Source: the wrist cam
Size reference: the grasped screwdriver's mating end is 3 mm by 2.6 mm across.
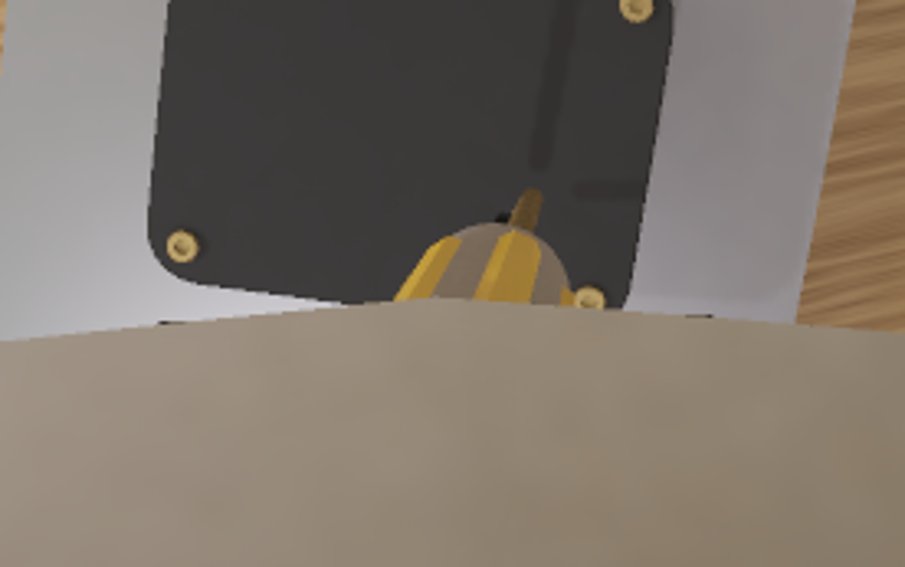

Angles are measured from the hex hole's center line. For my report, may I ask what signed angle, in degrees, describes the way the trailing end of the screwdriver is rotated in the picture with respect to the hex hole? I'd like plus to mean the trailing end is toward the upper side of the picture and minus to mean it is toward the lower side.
+5°
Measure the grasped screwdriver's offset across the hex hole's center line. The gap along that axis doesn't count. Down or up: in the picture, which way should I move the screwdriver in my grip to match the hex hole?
down
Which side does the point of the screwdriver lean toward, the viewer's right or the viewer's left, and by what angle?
The viewer's right, 4°
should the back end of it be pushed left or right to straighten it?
right
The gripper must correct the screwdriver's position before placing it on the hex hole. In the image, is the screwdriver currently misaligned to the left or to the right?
To the right
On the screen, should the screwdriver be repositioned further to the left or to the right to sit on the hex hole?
It should be repositioned further to the left.
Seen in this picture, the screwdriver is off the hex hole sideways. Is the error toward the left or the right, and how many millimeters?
Toward the right, 3.2 mm
